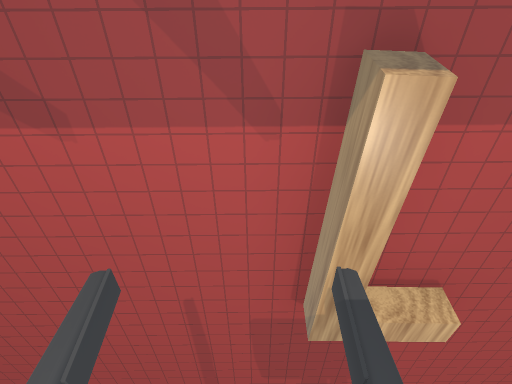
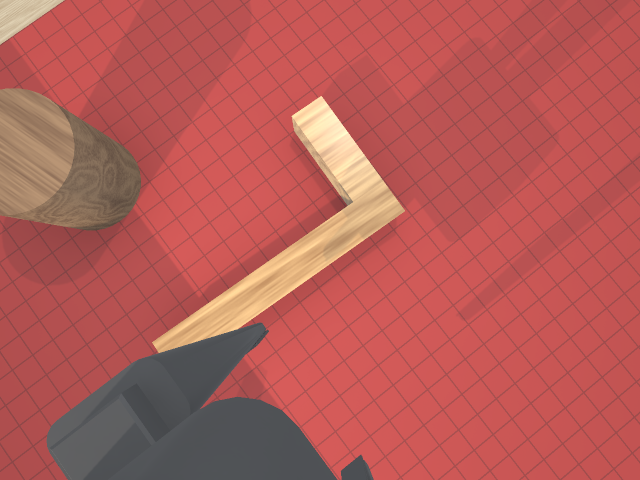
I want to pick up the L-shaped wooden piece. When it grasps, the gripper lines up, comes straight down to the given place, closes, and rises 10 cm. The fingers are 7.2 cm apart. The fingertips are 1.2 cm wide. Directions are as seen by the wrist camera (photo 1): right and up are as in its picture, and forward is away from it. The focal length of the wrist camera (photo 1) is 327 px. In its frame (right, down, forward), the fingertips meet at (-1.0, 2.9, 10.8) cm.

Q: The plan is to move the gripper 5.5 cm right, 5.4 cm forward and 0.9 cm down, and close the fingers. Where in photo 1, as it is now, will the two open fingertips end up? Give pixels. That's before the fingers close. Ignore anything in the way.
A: (272, 269) and (417, 267)

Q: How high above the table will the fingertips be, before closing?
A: 1.8 cm

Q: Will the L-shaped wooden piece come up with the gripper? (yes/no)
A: yes

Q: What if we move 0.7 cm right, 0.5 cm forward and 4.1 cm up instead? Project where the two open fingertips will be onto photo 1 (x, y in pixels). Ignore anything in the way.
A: (143, 156) and (350, 154)

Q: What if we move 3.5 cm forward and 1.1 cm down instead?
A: (150, 283) and (314, 282)

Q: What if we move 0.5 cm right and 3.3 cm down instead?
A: (130, 378) and (348, 375)

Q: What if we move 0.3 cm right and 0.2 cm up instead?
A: (124, 274) and (341, 272)

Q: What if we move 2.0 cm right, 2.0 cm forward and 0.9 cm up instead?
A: (188, 244) and (372, 242)

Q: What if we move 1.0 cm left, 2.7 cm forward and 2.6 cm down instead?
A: (120, 324) and (294, 322)

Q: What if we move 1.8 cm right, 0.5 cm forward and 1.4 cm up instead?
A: (174, 235) and (382, 233)
